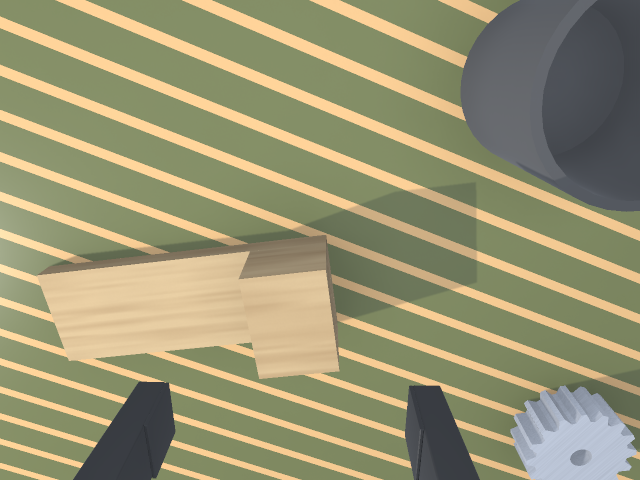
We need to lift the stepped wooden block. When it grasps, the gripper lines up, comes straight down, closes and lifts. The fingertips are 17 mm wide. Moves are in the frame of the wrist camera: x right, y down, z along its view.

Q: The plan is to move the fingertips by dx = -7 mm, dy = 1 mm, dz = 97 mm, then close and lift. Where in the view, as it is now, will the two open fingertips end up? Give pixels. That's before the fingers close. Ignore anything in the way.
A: (220, 337) and (355, 338)

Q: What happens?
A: It's held firmly, and lifts cleanly.
